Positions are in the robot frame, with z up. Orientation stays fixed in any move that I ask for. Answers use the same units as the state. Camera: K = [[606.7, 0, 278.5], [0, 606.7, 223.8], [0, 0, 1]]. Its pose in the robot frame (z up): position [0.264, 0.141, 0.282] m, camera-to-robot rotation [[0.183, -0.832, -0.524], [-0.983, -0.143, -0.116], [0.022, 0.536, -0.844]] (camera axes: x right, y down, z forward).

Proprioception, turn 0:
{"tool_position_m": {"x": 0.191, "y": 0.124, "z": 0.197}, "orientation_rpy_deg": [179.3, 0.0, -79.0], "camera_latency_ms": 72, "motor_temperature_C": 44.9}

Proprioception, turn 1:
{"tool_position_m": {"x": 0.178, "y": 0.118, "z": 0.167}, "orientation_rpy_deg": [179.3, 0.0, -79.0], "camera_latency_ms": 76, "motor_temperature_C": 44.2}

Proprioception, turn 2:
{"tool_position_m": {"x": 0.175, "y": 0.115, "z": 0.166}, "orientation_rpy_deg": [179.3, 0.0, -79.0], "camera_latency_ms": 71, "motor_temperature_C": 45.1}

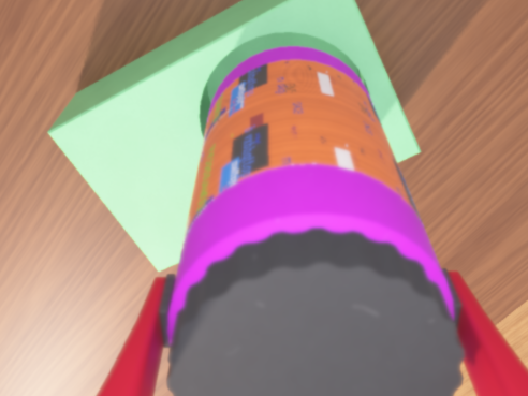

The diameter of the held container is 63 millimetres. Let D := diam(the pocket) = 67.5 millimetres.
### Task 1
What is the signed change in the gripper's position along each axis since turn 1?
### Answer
{"x": -0.003, "y": -0.003, "z": -0.001}

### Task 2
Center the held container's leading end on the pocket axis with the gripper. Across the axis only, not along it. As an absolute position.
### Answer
{"x": 0.175, "y": 0.117, "z": 0.166}

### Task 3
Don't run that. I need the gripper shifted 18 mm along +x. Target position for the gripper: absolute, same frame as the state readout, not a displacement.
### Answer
{"x": 0.193, "y": 0.115, "z": 0.166}

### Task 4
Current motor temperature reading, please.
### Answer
45.1 C
